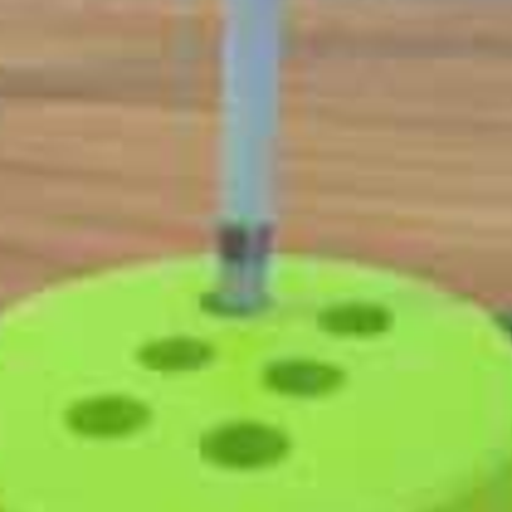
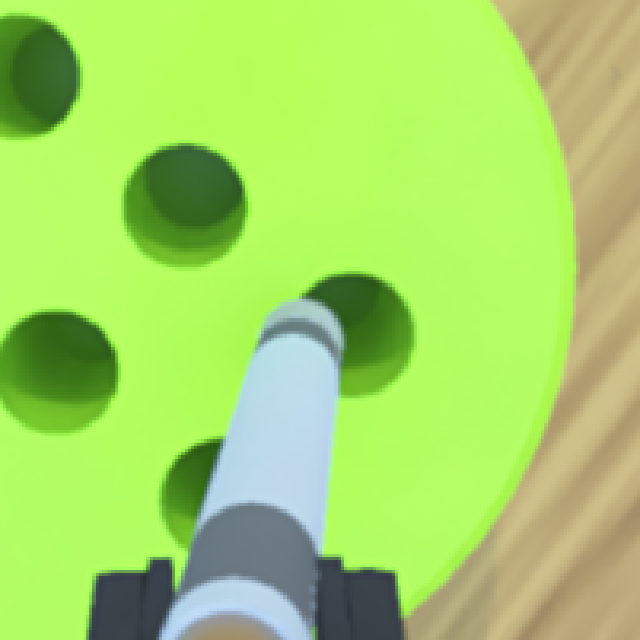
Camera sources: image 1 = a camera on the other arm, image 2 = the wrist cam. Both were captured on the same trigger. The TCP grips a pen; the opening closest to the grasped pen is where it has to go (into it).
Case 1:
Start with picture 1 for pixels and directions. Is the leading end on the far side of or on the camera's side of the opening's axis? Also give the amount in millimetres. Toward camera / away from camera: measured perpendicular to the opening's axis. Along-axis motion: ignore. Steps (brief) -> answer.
Leading end at (241, 301), opening at (235, 300)
Gap along the axis ≈ 2.3 mm
Pushed straight in, it lands at (242, 312)
Its miss has a component of 12.5 px towards the camera
Scale that way ≈ 2.19 px/mm
Offset = 12.5 / 2.19 = 5.7 mm
Answer: Camera's side, 5.7 mm
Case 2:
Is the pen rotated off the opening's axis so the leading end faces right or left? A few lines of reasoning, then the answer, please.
Leading end at (241, 301)
50 mm back along its center line: (252, 42)
If it were straight, that would be at (229, 37)
The difference has a component of 21.9 px right
At about 5.84 px/mm, that's 21.9 / 5.84 = 3.8 mm
Its tail end leans asin(3.8 / 50) = 4° that way, so its leading end points left
Answer: Left
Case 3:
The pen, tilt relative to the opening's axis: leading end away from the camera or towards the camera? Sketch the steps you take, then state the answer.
If it were straight, the pen would be seen about 66° from end-on
It's seen about 62° from end-on
Its tail end leans 66 - 62 = 4° towards the camera, so its leading end points away from the camera
Answer: Away
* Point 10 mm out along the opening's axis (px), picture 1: (233, 252)
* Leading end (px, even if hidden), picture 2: (301, 338)
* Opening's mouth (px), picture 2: (351, 335)
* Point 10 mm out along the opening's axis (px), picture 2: (358, 352)
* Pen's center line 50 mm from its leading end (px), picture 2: (270, 487)
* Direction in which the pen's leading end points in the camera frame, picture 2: [0.08, -0.08, 0.99]
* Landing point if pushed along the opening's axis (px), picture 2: (300, 334)
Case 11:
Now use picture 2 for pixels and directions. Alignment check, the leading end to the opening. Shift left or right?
Right
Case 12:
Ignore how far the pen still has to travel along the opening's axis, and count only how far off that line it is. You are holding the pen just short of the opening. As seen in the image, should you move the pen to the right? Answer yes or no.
Yes
